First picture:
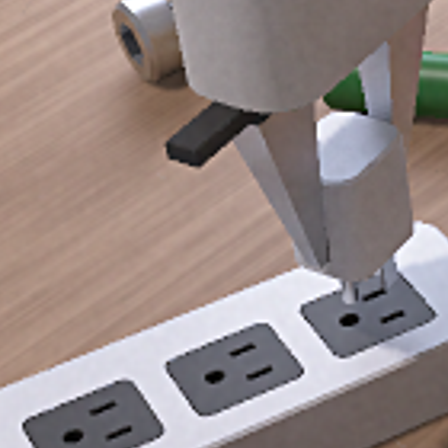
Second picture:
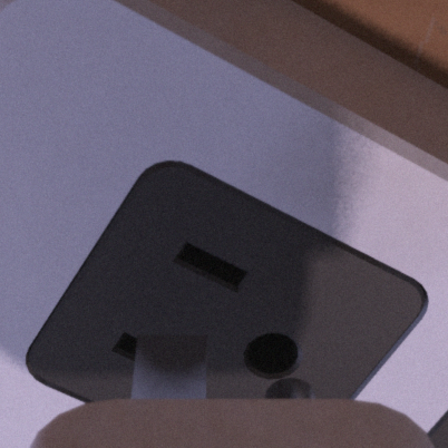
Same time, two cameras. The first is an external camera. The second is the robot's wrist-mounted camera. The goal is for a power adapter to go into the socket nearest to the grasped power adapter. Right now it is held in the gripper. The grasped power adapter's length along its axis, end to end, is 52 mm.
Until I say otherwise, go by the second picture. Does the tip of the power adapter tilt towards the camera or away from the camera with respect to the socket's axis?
away
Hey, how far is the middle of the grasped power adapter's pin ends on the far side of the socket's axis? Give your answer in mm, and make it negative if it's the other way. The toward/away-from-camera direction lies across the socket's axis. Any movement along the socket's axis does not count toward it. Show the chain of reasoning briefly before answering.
The second picture: tip at (227, 394), socket at (224, 333)
The first picture: tip at (362, 288), socket at (367, 312)
Let g be the gap along the axis, d the offset away from the second picture's camera, and s the offset to the right in the second picture
s ≈ 0.0 mm
In the second picture it looks 5.7 mm out along the axis: 0.61 g + 0.79 d = 5.7
In the first picture it looks -0.1 mm across the axis (right is positive): -0.78 d - 0.63 s = -0.1
Solving: g = 9.2 mm, d = 0.1 mm
Answer: 0.1
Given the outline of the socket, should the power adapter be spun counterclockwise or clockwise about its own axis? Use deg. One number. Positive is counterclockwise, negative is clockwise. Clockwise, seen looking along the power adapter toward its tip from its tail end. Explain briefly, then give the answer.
Across its tip, its midline runs from (140, 394) to (314, 394)
Matched to the socket, that would run from (151, 358) to (300, 429)
So it's rolled about 31° counterclockwise
Answer: -31
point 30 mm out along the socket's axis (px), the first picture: (350, 232)
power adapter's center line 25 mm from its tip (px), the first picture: (352, 221)
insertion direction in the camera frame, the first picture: [0.04, 0.78, 0.63]
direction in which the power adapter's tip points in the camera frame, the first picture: [-0.01, 0.77, 0.63]
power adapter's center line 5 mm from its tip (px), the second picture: (228, 430)
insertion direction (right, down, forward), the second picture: [-0.01, -0.45, 0.89]
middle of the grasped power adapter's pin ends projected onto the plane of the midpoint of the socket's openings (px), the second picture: (224, 333)
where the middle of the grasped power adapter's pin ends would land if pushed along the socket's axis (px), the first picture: (367, 312)
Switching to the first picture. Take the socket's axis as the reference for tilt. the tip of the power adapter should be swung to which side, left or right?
right
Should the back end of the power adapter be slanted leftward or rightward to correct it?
It should be slanted leftward.
